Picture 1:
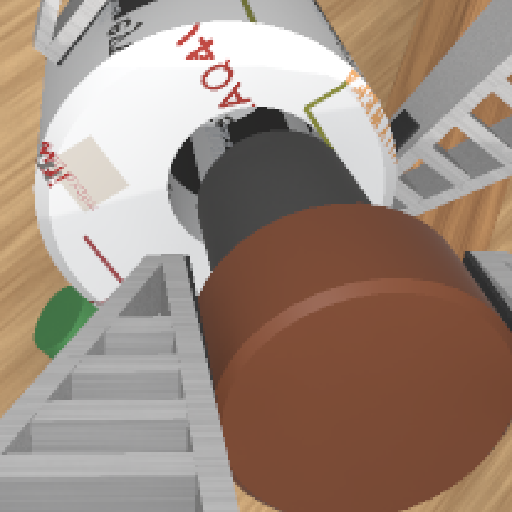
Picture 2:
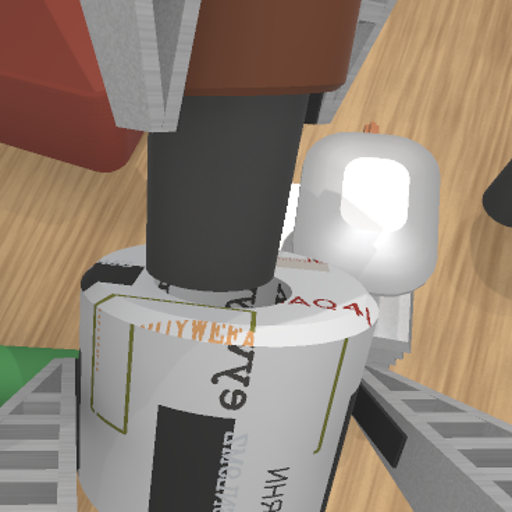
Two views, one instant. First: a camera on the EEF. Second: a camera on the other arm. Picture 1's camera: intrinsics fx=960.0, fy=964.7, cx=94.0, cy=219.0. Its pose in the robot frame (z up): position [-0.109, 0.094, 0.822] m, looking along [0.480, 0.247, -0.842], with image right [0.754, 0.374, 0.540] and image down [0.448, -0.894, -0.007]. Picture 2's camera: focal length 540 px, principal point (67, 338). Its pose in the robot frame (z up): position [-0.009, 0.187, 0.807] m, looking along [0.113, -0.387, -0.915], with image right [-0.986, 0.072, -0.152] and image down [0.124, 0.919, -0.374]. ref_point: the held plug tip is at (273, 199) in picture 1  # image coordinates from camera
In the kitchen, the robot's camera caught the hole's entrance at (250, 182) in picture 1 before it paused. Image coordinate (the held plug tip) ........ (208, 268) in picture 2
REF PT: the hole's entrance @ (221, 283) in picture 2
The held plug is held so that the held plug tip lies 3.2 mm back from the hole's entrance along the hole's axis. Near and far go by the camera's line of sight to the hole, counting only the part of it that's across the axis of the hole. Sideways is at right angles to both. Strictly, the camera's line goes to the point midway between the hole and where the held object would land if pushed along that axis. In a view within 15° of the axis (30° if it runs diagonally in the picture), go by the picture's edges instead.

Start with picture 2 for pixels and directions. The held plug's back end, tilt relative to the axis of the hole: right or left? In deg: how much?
1° left
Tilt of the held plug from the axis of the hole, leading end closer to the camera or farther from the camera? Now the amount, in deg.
3° farther
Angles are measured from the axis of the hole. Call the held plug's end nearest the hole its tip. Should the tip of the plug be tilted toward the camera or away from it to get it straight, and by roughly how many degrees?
Toward the camera, 3°
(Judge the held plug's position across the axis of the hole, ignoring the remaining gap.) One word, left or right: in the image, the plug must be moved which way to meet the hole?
right
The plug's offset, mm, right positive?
-2.6 mm
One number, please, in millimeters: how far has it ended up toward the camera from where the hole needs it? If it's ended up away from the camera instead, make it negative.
+1.8 mm
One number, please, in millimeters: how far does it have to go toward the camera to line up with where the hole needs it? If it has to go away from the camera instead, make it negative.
-1.8 mm
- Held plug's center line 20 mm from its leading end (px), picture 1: (307, 277)
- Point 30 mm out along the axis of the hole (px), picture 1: (286, 305)
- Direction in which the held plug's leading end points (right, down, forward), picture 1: [-0.06, -0.51, 0.86]
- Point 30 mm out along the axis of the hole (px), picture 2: (245, 105)
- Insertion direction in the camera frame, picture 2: [-0.01, 0.91, 0.42]
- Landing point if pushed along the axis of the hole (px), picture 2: (206, 285)
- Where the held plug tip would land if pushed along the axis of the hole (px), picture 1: (269, 188)
